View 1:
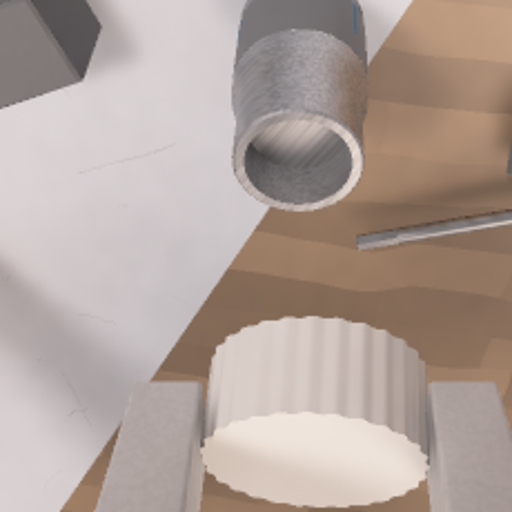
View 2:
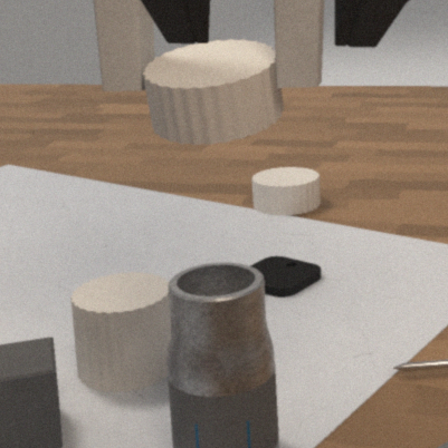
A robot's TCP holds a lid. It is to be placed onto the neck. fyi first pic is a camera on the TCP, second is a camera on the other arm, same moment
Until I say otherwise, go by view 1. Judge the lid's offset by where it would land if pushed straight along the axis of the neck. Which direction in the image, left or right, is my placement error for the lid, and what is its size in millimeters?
Right, 3.7 mm

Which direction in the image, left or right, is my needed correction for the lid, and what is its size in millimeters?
Left, 3.7 mm

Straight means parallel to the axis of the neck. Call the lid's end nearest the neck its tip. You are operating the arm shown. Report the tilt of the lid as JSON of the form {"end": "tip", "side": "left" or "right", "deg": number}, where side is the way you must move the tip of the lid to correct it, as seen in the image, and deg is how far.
{"end": "tip", "side": "left", "deg": 2.6}

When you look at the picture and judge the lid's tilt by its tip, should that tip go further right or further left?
The tip should go further left.

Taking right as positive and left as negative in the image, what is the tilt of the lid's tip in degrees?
2.6°

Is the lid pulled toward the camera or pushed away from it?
pushed

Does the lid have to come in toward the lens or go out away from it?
in

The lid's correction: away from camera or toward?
Toward the camera.

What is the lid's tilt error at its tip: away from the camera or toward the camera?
The tip is off by 11.0° toward the camera.

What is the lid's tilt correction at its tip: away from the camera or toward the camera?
The tip needs 11.0° away from the camera.

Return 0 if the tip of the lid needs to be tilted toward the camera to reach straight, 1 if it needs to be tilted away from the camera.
1
